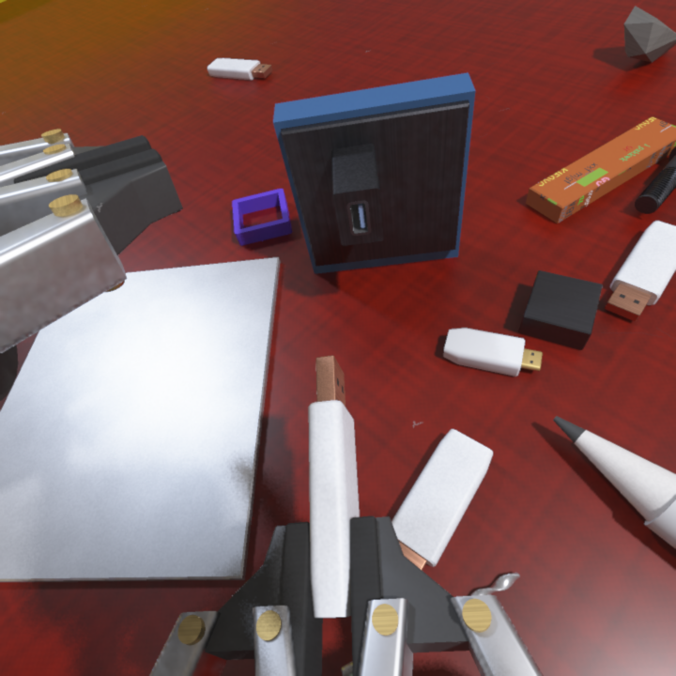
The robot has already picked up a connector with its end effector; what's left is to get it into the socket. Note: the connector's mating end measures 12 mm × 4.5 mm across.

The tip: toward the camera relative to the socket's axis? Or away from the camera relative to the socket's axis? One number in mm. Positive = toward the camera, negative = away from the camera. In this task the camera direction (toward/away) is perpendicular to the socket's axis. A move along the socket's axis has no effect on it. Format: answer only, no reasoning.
7
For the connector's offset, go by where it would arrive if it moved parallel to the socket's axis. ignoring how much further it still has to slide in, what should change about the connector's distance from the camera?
make it farther
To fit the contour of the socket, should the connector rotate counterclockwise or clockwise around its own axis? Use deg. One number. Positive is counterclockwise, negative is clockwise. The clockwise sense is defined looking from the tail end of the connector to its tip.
-5
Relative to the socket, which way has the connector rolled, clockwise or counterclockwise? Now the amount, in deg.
Counterclockwise, 5°
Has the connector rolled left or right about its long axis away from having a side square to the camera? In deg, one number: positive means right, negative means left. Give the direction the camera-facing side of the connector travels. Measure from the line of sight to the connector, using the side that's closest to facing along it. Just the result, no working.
-13
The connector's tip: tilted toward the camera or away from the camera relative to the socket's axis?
Toward
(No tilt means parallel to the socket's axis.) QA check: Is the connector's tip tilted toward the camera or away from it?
The tip is tilted 8° toward the camera.
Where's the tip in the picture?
[330, 365]
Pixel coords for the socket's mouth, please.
[359, 218]
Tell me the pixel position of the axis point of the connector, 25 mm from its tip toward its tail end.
[334, 467]
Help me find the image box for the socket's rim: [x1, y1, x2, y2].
[349, 202, 368, 233]
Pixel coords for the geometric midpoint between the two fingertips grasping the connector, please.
[336, 529]
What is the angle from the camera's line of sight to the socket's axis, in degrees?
40°
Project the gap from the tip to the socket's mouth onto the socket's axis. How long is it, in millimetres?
63 mm
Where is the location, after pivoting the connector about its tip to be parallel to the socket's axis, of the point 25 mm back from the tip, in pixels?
[331, 463]
